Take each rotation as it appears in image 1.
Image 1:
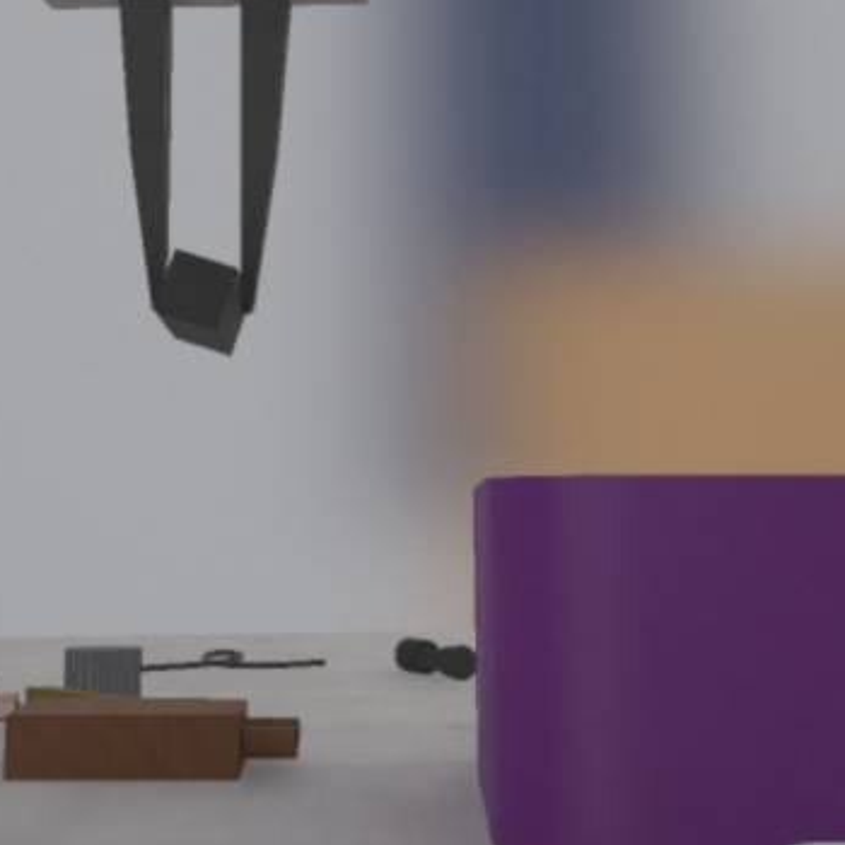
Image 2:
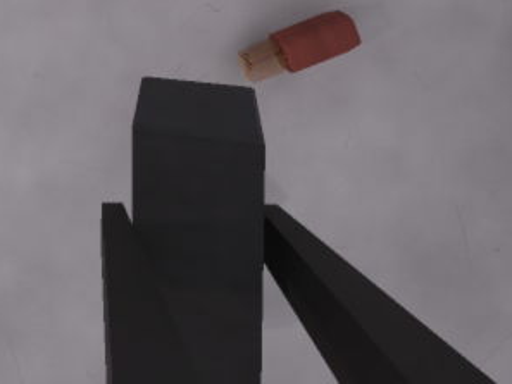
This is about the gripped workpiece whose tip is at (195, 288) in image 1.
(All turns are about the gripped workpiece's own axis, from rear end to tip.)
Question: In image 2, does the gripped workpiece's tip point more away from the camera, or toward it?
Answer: toward

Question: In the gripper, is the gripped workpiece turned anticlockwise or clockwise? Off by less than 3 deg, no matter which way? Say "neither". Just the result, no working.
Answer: clockwise

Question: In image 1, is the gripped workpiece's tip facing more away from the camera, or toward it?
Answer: toward

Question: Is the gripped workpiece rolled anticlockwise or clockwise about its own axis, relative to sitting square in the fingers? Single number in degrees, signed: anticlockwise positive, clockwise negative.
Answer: -18
